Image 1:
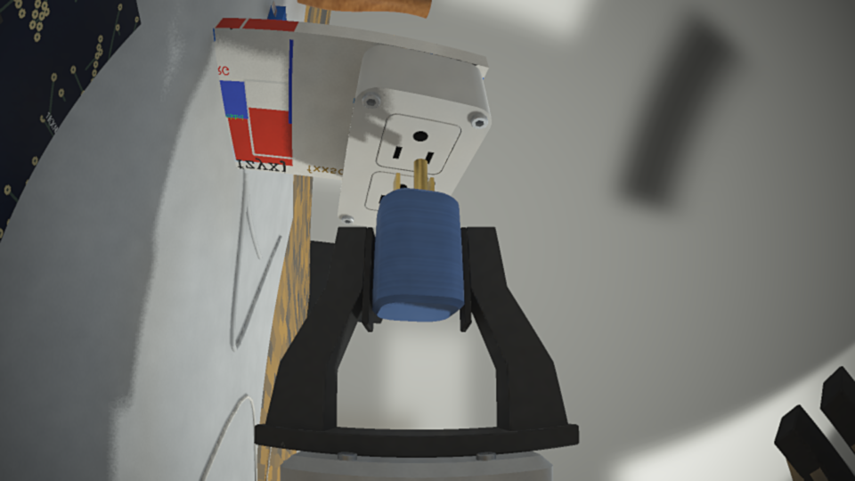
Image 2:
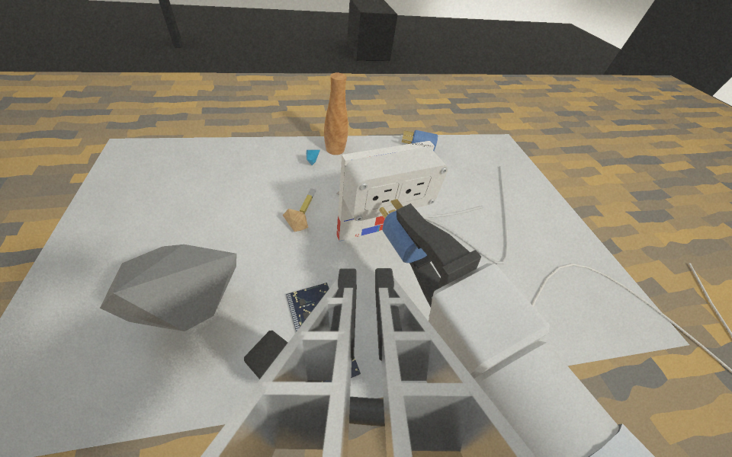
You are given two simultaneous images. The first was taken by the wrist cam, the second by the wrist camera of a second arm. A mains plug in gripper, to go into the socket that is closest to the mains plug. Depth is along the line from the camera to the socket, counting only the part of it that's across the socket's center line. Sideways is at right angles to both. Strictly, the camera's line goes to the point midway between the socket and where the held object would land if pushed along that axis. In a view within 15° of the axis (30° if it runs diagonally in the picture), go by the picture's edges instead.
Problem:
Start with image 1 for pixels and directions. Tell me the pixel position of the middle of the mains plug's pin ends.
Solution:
(416, 171)
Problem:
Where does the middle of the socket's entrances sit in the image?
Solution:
(416, 146)
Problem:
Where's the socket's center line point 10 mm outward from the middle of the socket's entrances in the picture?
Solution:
(416, 166)
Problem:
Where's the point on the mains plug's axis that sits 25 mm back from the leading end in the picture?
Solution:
(416, 233)
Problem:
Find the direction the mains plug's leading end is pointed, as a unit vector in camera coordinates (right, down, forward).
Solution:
[0.00, -0.91, 0.41]
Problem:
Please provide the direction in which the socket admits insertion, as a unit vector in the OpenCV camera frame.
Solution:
[-0.01, -0.89, 0.46]
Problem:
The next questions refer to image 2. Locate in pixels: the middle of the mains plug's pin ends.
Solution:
(387, 206)
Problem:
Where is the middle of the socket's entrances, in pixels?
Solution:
(381, 197)
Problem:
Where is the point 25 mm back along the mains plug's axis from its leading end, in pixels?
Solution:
(402, 227)
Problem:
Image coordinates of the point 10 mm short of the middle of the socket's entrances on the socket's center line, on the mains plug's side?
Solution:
(386, 204)
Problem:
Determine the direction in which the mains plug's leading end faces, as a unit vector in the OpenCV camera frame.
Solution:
[-0.42, -0.71, 0.56]
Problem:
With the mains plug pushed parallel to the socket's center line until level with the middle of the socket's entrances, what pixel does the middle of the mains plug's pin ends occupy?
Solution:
(381, 197)
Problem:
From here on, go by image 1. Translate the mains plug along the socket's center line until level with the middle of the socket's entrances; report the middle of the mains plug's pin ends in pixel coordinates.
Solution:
(416, 146)
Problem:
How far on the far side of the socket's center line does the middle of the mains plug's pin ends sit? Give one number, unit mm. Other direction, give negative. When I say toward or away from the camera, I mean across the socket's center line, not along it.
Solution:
0
